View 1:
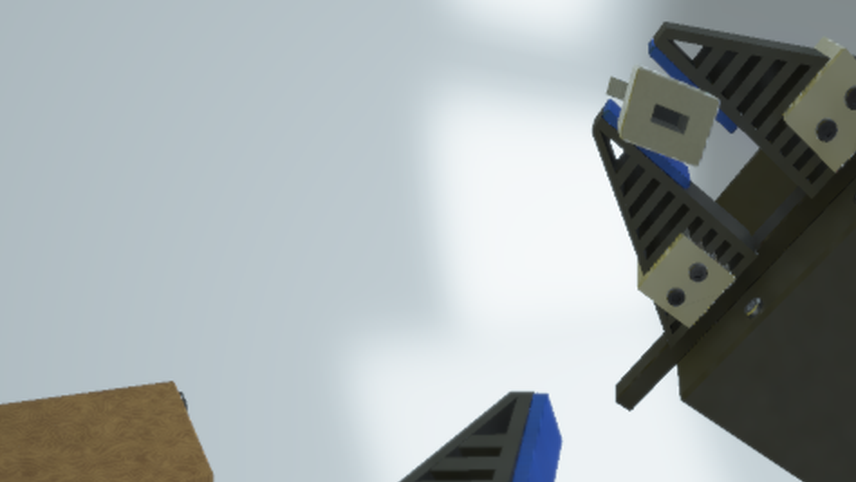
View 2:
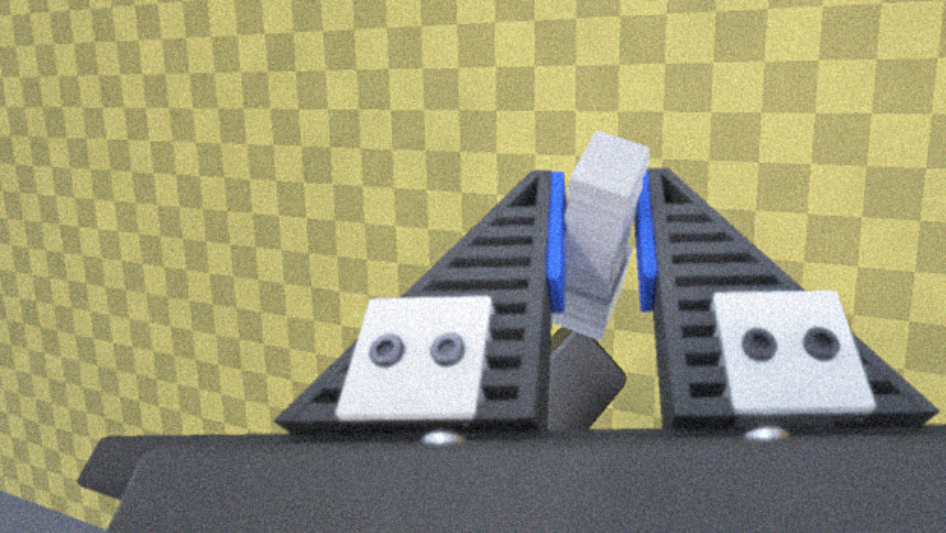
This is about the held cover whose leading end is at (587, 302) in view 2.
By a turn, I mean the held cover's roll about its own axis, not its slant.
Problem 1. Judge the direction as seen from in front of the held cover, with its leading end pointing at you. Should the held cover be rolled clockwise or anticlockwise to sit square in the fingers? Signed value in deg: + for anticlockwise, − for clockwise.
-21
